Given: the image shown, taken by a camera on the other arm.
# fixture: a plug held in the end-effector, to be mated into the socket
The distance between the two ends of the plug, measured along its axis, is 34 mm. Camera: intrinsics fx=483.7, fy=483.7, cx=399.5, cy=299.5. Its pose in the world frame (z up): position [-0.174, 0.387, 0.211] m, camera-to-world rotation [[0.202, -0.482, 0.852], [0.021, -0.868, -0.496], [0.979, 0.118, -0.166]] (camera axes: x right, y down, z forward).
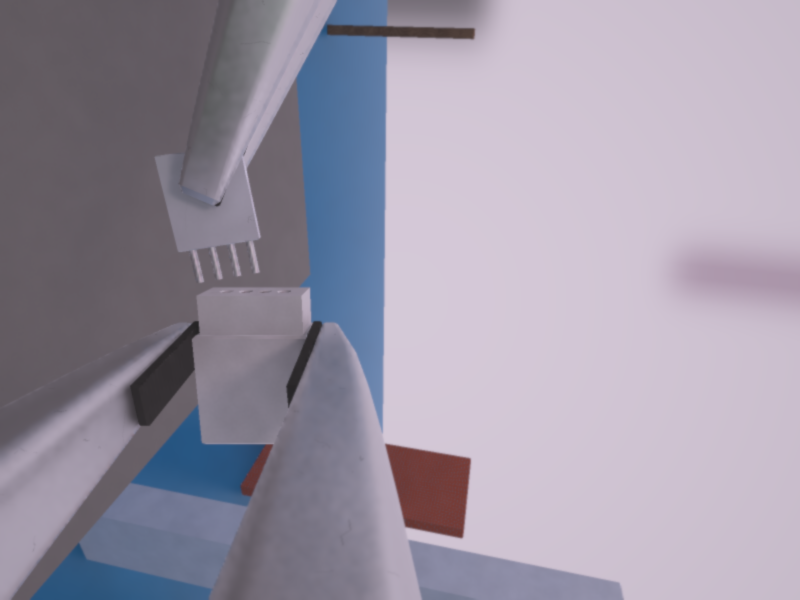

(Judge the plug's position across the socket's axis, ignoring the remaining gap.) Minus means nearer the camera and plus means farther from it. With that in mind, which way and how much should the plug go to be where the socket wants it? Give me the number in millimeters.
-12 mm
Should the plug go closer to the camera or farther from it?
Closer
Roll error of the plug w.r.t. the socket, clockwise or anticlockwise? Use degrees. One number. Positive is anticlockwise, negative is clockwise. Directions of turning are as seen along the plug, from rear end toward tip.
12
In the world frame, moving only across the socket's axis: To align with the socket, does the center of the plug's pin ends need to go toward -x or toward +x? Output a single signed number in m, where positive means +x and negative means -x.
-0.006
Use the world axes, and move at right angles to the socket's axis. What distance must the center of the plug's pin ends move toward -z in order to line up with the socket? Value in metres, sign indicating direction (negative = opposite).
-0.012
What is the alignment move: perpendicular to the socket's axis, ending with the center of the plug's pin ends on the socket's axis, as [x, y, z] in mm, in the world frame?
[-6.4, 2.9, 11.6]
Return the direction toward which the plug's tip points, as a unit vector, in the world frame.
[-0.25, -0.94, 0.22]
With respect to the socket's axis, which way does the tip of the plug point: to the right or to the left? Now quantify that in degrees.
Right, 8°
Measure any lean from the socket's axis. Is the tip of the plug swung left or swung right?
It's swung right.
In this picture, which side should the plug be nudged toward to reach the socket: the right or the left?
It should be nudged toward the right.
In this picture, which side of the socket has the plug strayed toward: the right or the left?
It has strayed toward the left.
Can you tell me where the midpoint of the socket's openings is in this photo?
[255, 291]
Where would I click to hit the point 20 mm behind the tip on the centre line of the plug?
[212, 205]
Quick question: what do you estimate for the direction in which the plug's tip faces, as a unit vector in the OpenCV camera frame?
[0.14, 0.96, 0.22]
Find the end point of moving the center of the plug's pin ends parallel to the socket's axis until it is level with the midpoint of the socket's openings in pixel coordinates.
[228, 285]
